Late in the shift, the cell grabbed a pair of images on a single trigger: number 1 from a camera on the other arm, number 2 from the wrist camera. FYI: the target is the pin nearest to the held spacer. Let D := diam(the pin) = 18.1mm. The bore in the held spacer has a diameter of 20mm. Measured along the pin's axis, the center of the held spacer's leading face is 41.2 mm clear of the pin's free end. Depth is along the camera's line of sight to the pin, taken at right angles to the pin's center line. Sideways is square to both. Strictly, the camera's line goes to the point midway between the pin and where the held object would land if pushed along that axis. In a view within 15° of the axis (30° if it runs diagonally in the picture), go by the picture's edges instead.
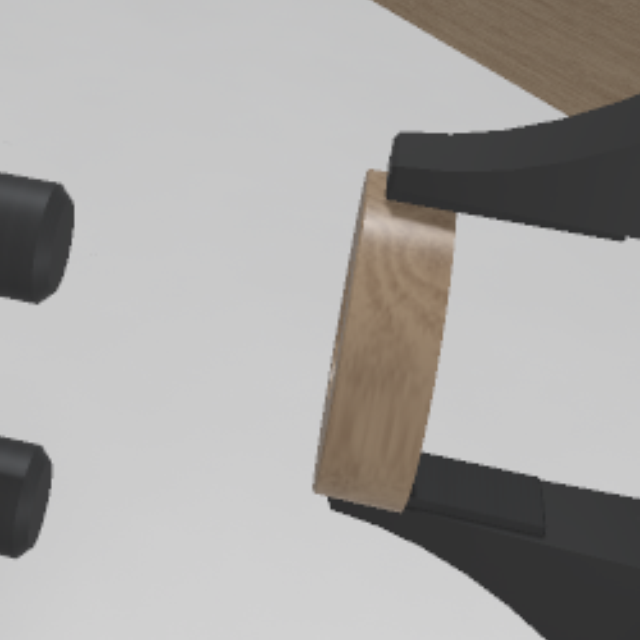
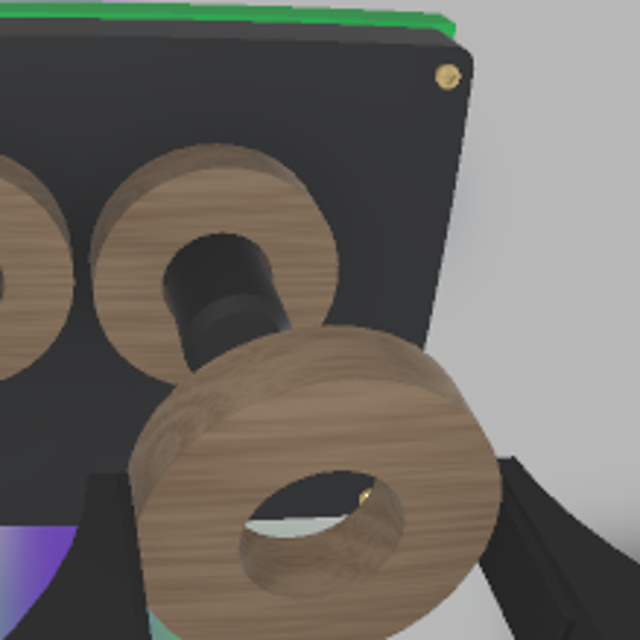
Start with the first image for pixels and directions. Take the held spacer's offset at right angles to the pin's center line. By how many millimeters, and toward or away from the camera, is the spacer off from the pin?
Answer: 5.7 mm toward the camera.

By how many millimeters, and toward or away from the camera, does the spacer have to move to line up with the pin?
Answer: 5.7 mm away from the camera.

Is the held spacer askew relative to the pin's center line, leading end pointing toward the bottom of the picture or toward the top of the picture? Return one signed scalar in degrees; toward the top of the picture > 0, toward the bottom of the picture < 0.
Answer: 0
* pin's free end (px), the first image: (62,246)
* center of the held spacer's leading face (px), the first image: (340,328)
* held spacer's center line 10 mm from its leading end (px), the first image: (414,342)
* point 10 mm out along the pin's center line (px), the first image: (128,259)
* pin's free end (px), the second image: (240,349)
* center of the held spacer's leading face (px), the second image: (302,477)
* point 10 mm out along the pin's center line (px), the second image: (252,384)
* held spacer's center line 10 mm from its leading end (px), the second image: (320,530)
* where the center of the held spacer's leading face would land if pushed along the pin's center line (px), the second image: (243,312)
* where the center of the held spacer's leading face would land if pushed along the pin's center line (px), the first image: (49,270)
